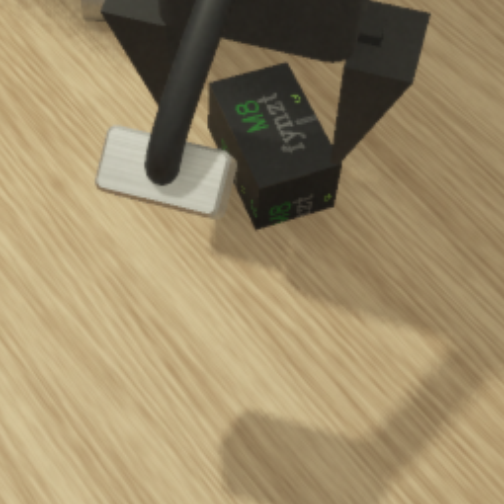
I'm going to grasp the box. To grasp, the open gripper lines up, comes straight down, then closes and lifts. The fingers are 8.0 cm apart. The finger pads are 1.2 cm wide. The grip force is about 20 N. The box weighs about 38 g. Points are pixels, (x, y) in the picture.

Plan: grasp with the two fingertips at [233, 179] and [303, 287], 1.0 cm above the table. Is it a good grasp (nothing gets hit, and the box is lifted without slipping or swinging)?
No
